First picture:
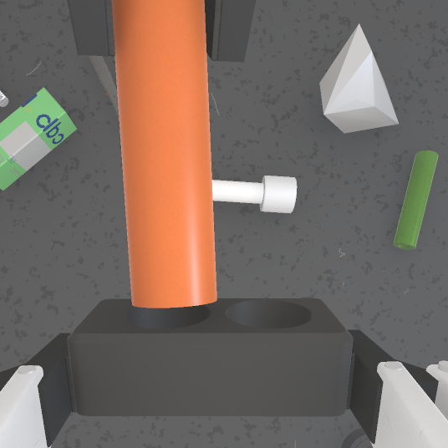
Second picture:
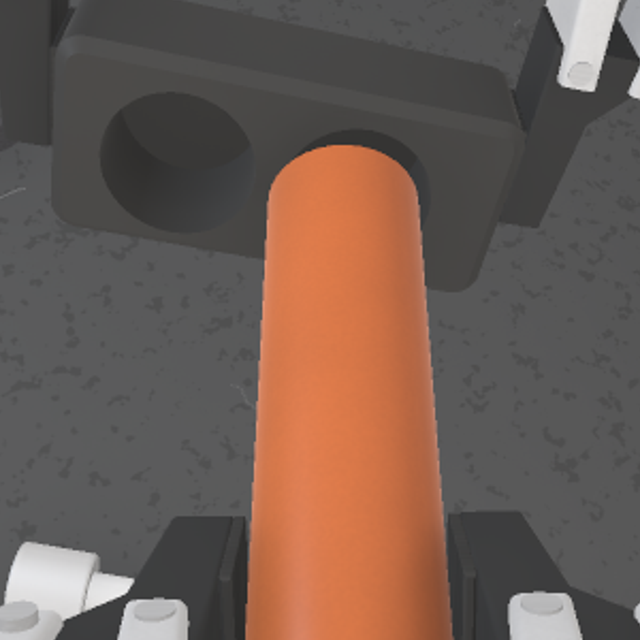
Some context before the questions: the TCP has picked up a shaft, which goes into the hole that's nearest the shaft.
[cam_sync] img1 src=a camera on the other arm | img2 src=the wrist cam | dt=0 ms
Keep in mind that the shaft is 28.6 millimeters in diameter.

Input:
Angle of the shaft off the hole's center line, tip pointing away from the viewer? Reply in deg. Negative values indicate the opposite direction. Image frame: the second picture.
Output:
-10.5
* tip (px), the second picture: (343, 206)
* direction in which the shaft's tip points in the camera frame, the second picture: [-0.01, -0.80, 0.60]

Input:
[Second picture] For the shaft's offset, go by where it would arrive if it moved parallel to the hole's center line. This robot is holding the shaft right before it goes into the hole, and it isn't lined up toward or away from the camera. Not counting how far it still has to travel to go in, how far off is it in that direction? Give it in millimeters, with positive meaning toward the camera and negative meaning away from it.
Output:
+1.1 mm

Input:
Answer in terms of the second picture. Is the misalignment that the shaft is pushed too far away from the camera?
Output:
No
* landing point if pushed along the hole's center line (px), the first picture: (175, 313)
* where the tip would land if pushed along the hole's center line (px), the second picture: (342, 195)
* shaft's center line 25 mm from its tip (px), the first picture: (170, 226)
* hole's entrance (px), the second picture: (355, 199)
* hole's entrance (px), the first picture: (167, 313)

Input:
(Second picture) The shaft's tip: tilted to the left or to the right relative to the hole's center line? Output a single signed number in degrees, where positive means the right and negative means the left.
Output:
0.4
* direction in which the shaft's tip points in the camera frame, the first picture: [0.04, 0.99, 0.13]
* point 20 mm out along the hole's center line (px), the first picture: (165, 255)
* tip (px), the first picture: (174, 301)
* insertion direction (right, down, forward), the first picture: [0.01, 0.95, 0.30]
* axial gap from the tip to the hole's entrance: 4.3 mm

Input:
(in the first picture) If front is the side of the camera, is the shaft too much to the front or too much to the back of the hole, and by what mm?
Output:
Too much to the front, 0.8 mm.

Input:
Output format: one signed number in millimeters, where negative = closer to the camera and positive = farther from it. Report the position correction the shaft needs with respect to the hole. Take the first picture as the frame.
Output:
0.8
